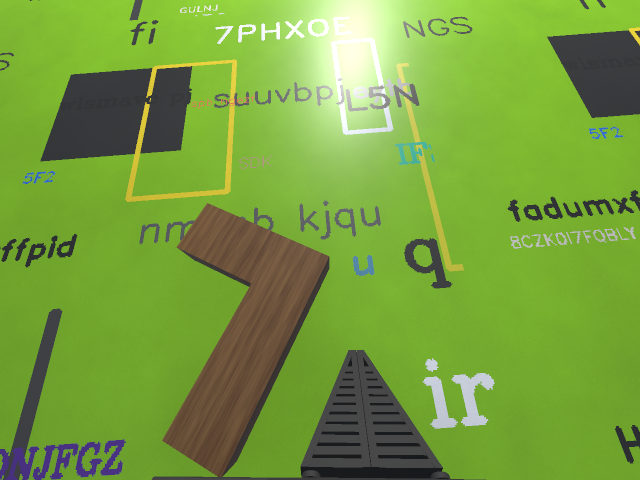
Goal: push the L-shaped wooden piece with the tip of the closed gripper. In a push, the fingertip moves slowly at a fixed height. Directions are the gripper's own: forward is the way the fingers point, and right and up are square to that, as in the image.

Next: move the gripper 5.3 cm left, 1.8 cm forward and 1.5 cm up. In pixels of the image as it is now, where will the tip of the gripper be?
(243, 307)

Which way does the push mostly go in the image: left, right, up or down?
left

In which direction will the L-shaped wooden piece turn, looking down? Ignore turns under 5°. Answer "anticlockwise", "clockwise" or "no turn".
no turn

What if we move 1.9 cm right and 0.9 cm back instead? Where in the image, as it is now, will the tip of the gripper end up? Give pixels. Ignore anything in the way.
(404, 378)

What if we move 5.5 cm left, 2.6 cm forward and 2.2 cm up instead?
(241, 285)

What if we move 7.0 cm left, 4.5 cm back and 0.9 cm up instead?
(138, 463)
